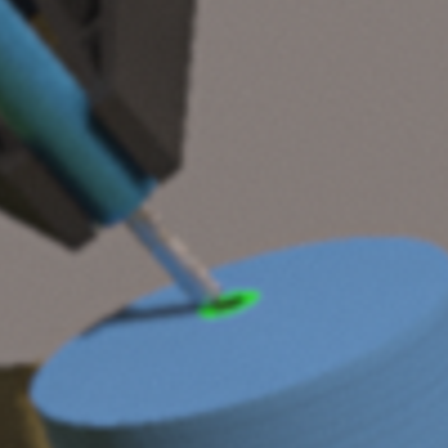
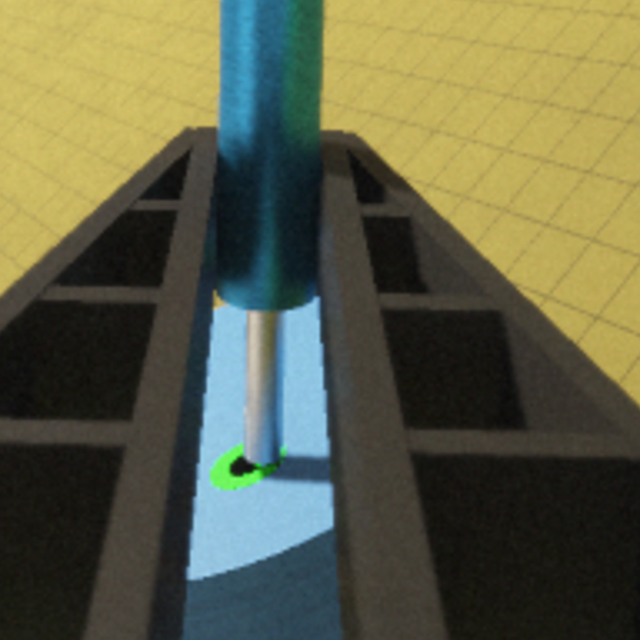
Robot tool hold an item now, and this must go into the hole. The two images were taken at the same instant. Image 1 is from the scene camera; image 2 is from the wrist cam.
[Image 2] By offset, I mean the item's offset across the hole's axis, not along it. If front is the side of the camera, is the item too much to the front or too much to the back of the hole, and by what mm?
Too much to the front, 1.8 mm.
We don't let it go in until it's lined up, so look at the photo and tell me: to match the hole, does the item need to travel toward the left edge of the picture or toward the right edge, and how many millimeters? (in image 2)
Toward the left edge, 1.6 mm
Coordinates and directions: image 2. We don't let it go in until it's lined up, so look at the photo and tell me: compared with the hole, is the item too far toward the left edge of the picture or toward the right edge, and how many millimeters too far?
Toward the right edge, 1.6 mm
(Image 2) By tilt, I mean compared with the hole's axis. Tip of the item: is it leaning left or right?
Left.
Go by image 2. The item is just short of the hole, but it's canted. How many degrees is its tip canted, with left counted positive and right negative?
+21°
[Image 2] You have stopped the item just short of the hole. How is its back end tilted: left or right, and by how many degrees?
Right, 21°
